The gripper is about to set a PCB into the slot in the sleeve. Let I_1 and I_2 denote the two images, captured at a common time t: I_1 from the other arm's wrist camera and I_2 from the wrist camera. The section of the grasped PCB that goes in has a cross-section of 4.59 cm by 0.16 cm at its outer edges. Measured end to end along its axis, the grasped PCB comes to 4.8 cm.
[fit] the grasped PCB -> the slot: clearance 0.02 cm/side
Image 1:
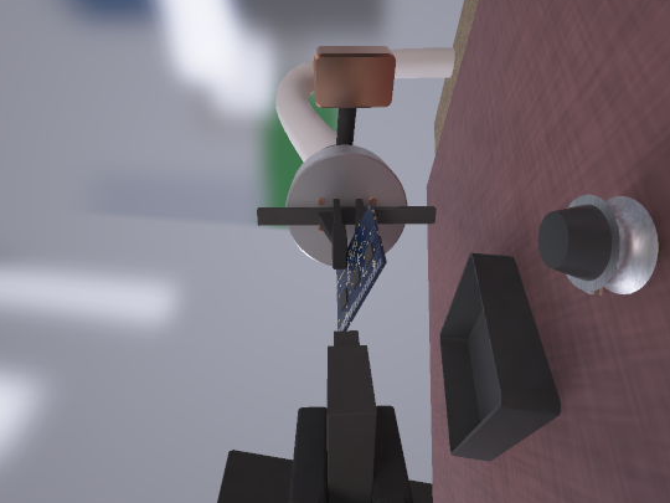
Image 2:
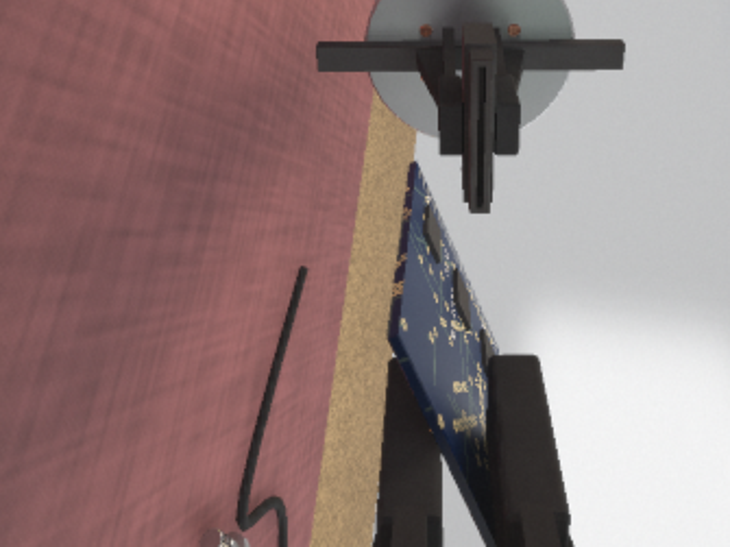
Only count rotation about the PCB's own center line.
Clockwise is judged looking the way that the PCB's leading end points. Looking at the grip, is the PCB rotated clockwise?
no
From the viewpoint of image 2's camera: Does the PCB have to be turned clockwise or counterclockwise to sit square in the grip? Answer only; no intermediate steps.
clockwise
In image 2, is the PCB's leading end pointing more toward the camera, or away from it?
away
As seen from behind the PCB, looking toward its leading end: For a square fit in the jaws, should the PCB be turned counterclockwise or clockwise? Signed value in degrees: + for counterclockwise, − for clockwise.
-21
